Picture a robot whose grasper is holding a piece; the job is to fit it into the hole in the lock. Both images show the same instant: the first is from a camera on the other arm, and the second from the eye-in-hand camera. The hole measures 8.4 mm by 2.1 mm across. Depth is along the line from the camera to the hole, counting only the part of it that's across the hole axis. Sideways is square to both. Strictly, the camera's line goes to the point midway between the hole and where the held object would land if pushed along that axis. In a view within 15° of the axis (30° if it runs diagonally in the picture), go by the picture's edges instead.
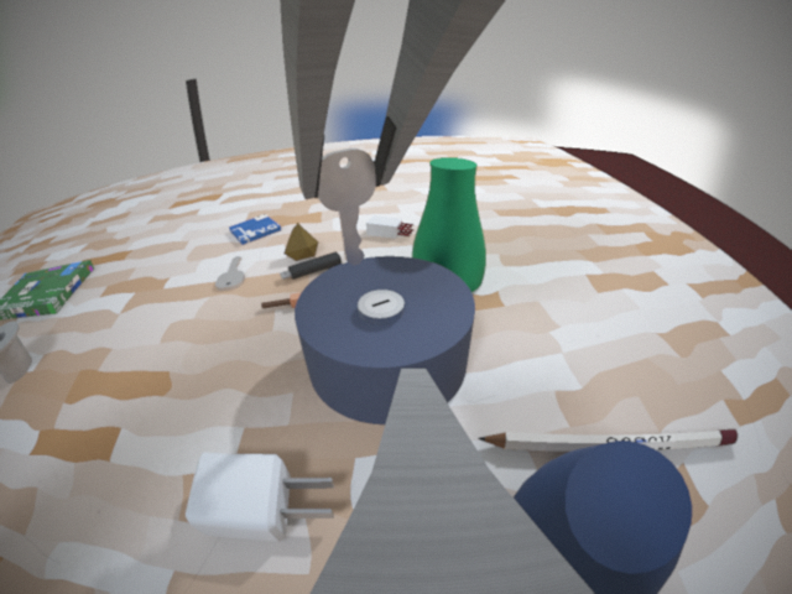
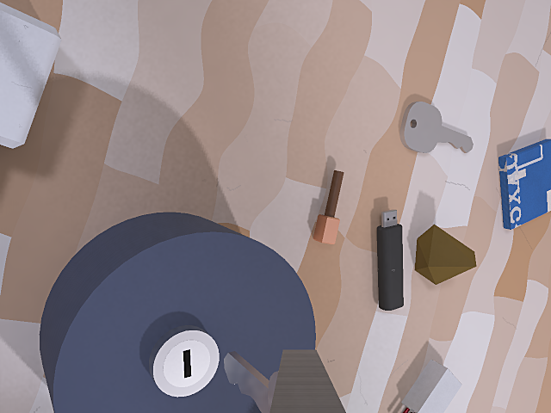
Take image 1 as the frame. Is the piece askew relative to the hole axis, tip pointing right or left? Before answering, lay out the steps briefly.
Tip at [356, 263]
30 mm back along its center line: [347, 194]
If it were straight, that would be at [349, 193]
The difference has a component of 2.4 px left
At about 2.76 px/mm, that's 2.4 / 2.76 = 0.9 mm
Its rear end leans asin(0.9 / 30) = 2° that way, so its tip points right
Answer: Right
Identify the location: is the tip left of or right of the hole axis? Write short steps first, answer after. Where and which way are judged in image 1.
Tip at [356, 263], hole at [380, 303]
Gap along the axis ≈ 20.5 mm
Pushed straight in, it lands at [360, 304]
Its miss has a component of 21.0 px left
Scale that way ≈ 2.31 px/mm
Offset = 21.0 / 2.31 = 9.1 mm
Answer: Left
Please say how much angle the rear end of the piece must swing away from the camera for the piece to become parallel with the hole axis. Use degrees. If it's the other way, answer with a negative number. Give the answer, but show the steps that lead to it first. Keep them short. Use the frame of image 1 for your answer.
Tip at [356, 263]
30 mm back along its center line: [347, 194]
If it were straight, that would be at [349, 193]
The difference has a component of 0.6 px toward the camera
At about 0.92 px/mm, that's 0.6 / 0.92 = 0.7 mm
Its rear end leans asin(0.7 / 30) = 1° that way, so its tip points away from the camera
Answer: 1
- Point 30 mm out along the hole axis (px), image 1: [377, 241]
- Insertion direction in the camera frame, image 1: [0.02, 0.81, 0.59]
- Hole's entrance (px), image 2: [187, 363]
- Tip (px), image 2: [227, 362]
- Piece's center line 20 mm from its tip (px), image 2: [263, 397]
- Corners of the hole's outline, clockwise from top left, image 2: [183, 350], [190, 349], [191, 376], [184, 378]
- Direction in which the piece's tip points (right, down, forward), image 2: [-0.48, -0.11, 0.87]
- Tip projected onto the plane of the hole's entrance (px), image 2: [198, 333]
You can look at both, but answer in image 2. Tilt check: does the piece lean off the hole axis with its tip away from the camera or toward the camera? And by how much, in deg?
Away, 2 degrees
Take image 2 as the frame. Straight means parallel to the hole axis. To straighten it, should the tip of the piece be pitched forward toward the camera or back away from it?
The tip should be pitched forward toward the camera.
